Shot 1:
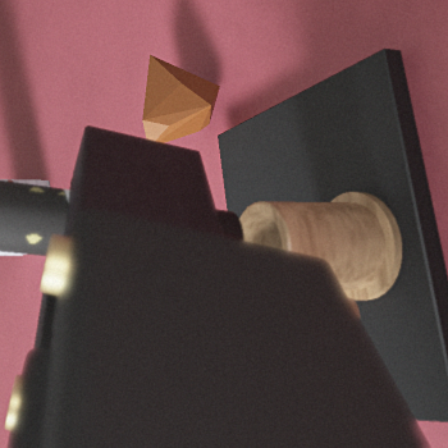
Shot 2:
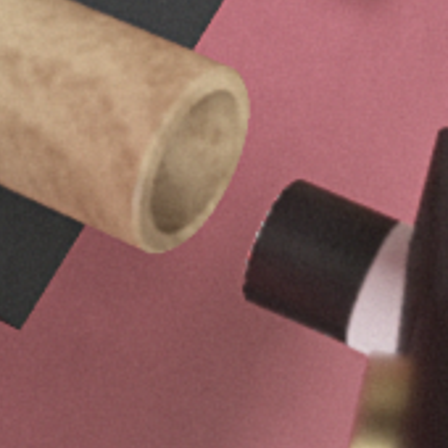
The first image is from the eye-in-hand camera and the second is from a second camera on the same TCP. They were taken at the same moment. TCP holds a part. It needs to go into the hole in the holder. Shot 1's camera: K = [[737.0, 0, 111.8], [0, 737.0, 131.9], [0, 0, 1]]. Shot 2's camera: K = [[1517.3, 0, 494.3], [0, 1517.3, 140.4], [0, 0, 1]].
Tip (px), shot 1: (228, 242)
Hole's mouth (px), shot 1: (259, 247)
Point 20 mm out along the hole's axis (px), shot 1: (160, 249)
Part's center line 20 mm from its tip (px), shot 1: (119, 229)
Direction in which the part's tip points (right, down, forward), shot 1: [0.92, 0.15, 0.36]
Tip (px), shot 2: (271, 238)
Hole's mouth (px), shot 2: (196, 162)
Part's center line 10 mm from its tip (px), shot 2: (386, 287)
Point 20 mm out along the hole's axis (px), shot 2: (415, 258)
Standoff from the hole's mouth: 9 mm
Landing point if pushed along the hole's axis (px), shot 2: (179, 197)
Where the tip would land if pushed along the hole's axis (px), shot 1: (269, 241)
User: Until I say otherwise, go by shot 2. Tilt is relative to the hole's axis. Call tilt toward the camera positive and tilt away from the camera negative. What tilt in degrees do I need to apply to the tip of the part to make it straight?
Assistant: -7.3°
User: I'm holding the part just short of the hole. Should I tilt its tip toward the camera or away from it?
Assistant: Away from the camera.
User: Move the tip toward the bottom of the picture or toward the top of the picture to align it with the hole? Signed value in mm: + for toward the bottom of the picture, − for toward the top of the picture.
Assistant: -3
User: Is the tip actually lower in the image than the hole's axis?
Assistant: Yes
